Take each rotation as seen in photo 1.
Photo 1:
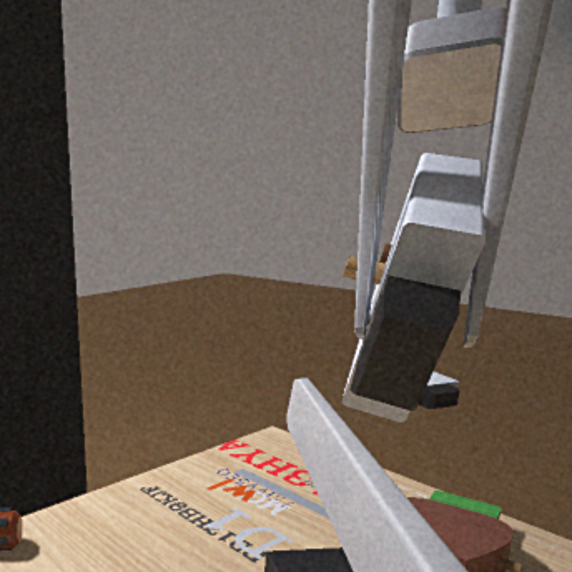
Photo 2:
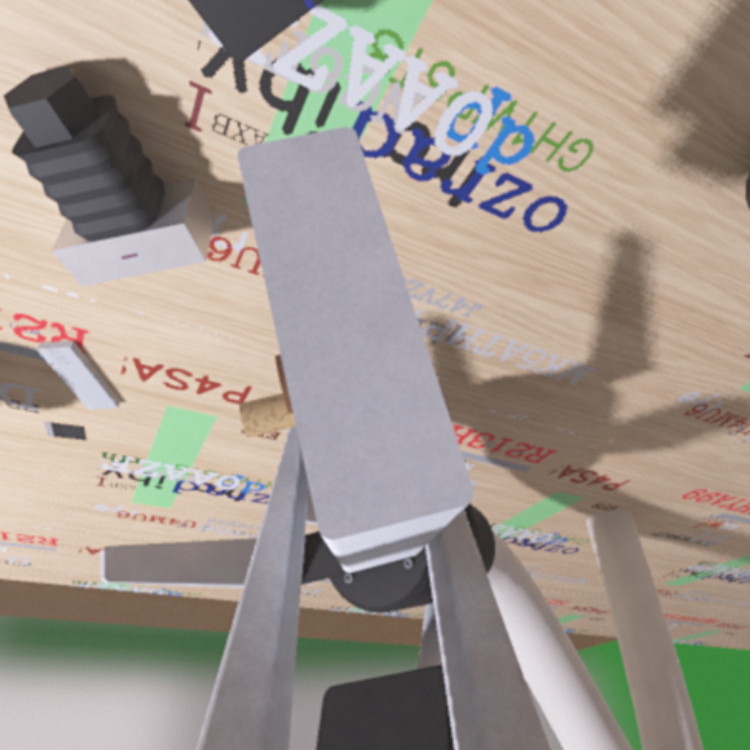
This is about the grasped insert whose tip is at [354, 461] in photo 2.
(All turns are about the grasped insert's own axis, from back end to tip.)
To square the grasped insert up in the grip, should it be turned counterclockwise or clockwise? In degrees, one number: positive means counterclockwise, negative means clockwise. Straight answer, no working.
12
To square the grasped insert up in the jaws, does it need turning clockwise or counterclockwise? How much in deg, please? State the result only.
Counterclockwise, 12°
